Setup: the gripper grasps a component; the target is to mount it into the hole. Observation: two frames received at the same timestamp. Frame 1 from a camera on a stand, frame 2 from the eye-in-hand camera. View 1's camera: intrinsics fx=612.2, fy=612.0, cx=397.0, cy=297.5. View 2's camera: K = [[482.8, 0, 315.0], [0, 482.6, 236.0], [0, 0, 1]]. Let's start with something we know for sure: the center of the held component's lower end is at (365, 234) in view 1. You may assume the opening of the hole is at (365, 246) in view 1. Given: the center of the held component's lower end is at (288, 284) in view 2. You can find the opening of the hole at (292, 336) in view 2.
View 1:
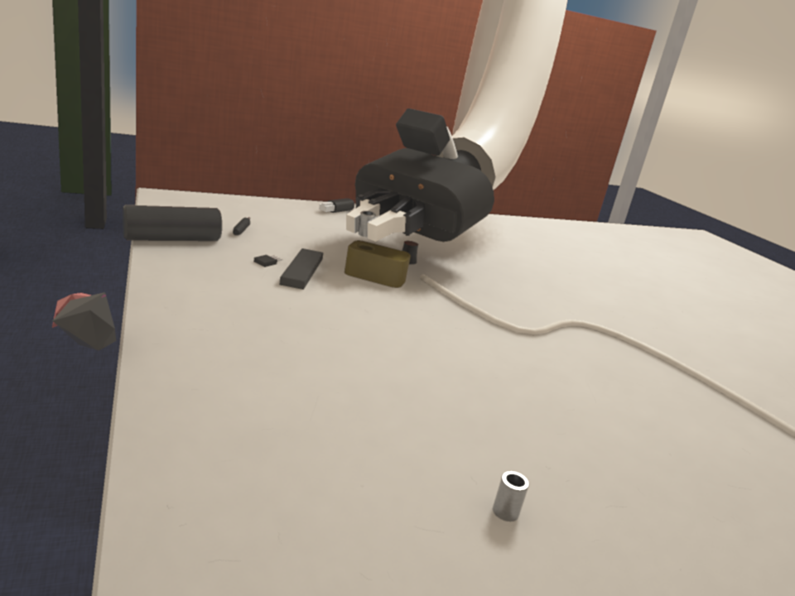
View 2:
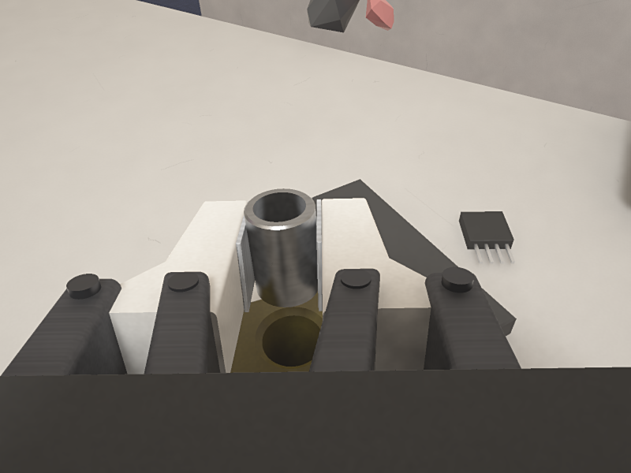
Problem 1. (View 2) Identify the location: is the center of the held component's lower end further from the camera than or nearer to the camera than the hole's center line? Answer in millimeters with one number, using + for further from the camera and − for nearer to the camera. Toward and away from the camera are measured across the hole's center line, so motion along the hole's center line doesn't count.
4.2
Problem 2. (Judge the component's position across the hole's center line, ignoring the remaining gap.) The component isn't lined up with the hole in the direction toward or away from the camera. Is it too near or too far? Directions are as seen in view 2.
Too far
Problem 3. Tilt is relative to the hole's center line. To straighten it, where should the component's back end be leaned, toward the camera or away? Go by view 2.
It should be leaned toward the camera.
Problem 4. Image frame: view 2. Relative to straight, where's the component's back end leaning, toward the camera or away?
It's leaning away from the camera.
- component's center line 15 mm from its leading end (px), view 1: (367, 218)
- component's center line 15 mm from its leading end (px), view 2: (281, 229)
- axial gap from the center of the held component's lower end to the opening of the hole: 13.3 mm
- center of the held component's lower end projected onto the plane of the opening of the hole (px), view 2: (291, 321)
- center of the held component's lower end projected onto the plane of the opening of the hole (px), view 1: (363, 247)
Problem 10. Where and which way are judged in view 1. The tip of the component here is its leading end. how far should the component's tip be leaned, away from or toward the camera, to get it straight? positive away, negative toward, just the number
-5°
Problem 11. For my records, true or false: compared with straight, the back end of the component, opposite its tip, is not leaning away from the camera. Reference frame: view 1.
True
